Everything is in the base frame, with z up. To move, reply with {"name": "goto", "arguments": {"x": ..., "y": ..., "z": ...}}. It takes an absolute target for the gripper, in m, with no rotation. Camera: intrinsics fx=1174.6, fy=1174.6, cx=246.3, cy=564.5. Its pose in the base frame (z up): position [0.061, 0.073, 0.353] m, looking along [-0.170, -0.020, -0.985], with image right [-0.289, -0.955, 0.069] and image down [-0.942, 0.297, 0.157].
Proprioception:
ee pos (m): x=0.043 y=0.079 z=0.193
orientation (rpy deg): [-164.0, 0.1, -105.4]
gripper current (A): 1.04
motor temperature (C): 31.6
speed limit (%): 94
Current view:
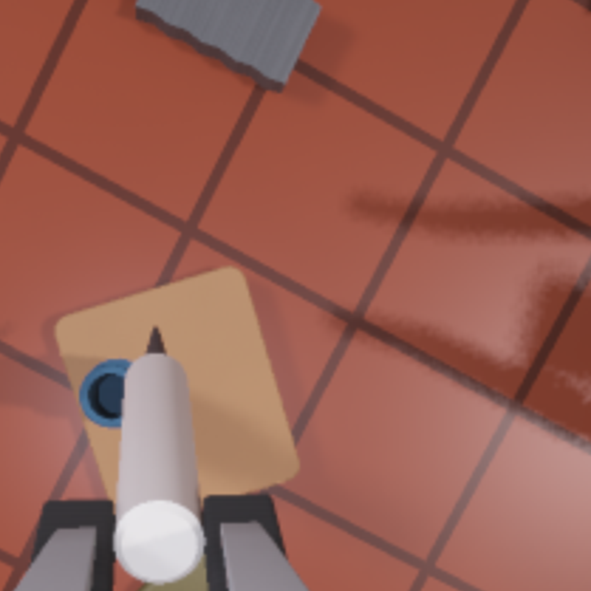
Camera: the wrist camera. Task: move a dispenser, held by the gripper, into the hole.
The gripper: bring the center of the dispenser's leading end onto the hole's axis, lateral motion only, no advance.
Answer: {"name": "goto", "arguments": {"x": 0.032, "y": 0.093, "z": 0.193}}
